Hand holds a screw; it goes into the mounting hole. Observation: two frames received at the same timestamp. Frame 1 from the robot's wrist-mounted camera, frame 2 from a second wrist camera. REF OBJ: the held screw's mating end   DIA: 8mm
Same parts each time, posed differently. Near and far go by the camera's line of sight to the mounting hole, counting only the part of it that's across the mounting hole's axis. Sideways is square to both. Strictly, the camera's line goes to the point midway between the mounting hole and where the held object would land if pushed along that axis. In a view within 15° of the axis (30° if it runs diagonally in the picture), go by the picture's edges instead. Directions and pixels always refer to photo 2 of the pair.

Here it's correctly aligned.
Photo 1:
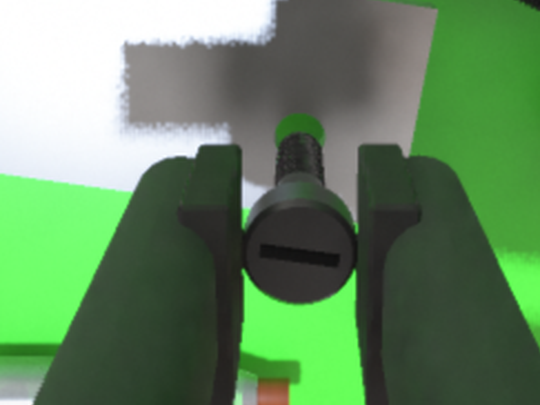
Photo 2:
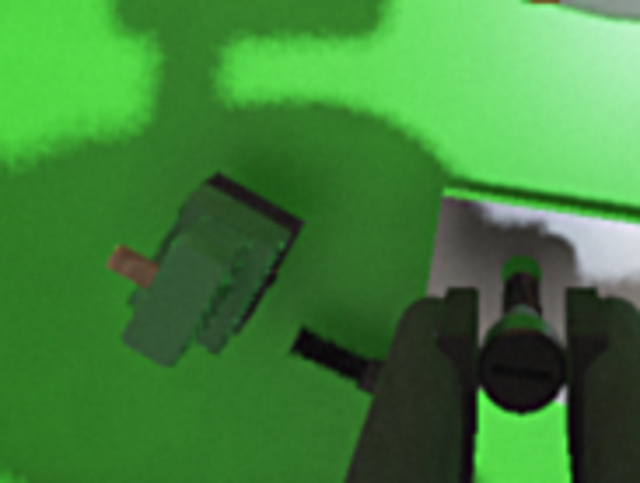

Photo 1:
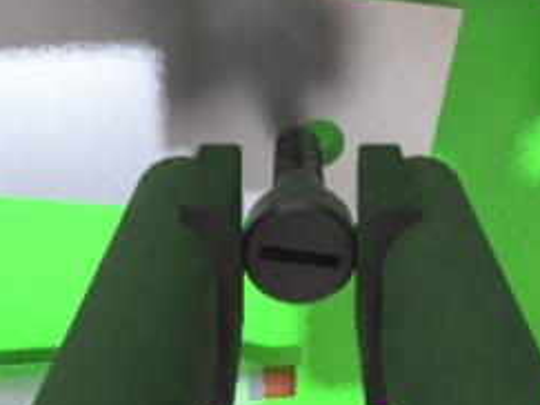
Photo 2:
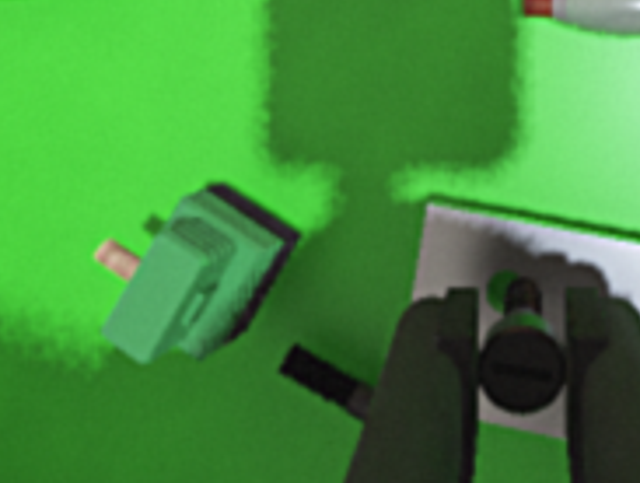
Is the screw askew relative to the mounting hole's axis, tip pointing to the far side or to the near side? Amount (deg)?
Near side, 1 degree

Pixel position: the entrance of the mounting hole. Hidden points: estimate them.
(506, 292)

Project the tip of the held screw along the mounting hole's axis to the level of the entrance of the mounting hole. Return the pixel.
(523, 293)

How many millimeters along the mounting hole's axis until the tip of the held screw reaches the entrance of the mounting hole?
0.6 mm

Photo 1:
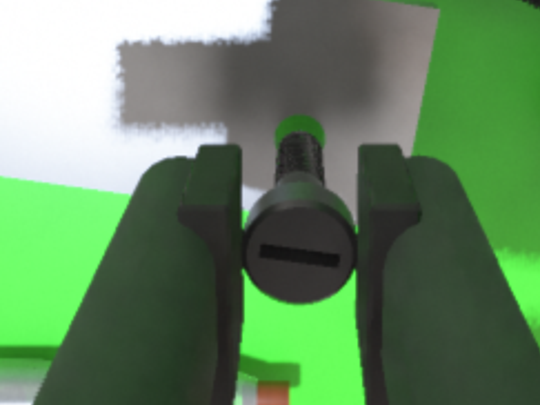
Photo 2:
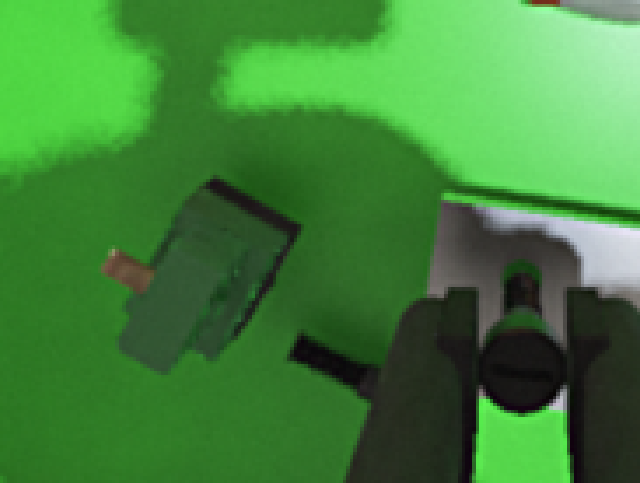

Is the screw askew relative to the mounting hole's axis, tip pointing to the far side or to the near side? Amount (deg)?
0 degrees

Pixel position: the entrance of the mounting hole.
(521, 280)

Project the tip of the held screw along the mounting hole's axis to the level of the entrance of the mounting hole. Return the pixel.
(521, 279)

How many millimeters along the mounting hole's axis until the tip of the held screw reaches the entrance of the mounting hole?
5.7 mm

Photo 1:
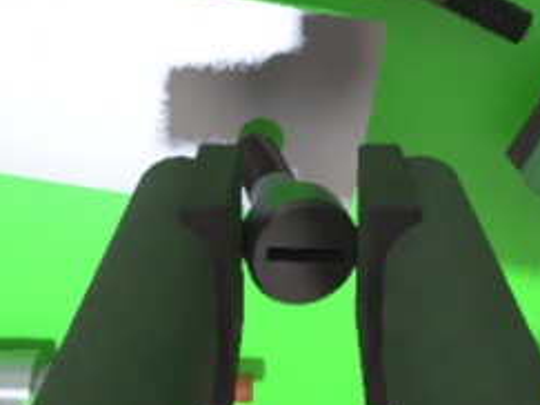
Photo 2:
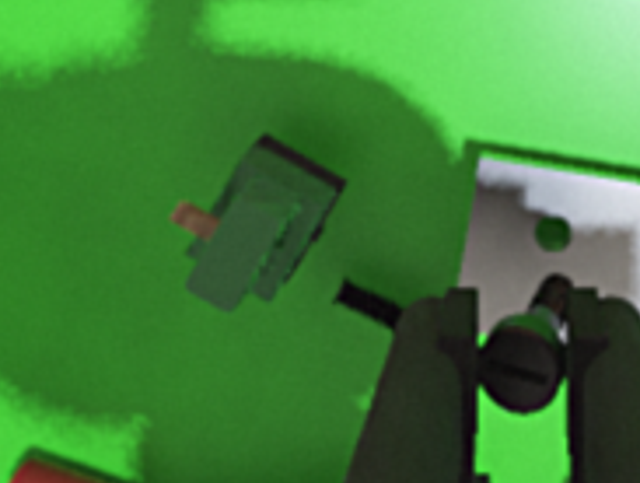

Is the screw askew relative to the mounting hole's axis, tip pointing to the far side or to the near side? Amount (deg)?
Far side, 4 degrees

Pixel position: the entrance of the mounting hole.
(553, 233)

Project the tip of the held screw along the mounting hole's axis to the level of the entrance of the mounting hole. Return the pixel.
(553, 252)

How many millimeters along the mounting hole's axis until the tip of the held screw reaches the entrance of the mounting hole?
21.5 mm

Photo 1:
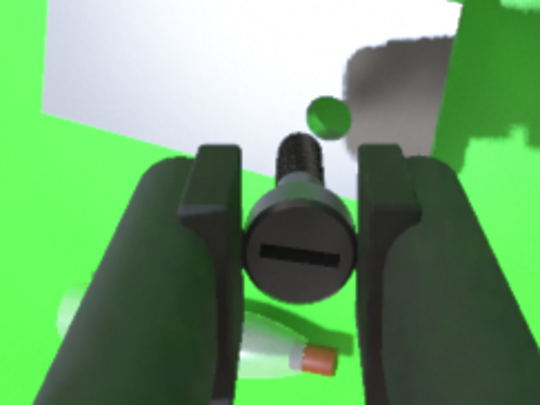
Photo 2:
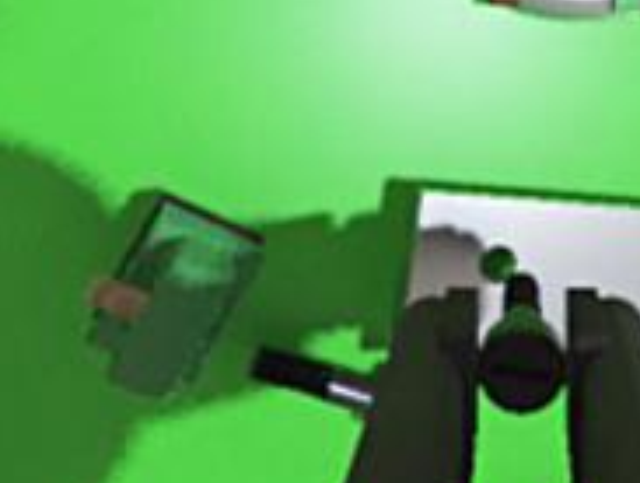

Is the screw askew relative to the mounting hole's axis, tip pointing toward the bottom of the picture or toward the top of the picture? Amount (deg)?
Up, 1 degree

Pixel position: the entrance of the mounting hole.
(498, 264)

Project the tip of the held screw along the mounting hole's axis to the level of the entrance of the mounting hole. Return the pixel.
(498, 262)

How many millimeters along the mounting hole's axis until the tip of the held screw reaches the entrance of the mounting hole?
17.3 mm

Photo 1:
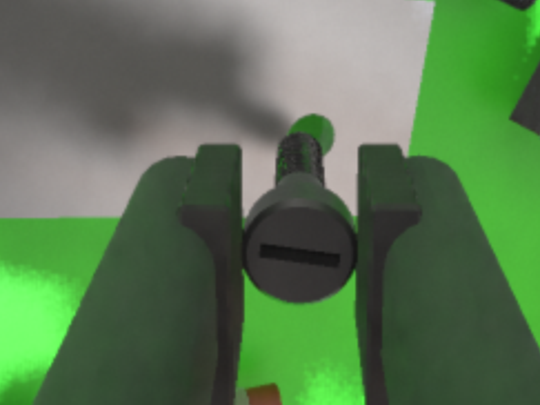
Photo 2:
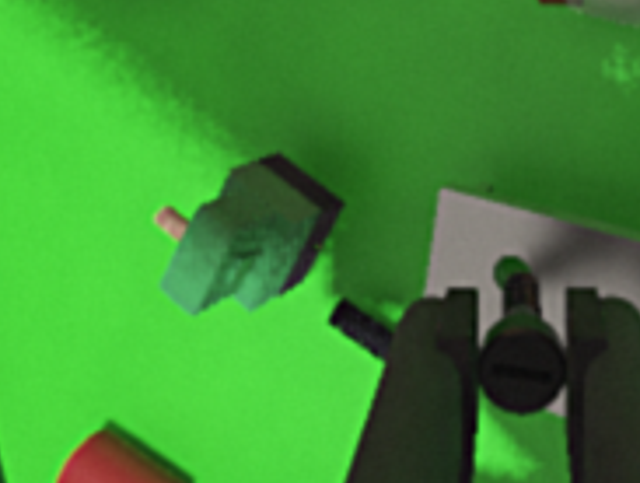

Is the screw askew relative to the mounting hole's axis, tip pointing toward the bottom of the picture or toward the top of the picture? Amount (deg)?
0 degrees

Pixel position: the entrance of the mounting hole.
(512, 275)

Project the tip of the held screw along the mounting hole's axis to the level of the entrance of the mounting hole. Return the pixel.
(531, 278)

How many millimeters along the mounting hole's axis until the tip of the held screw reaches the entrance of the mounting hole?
6.3 mm
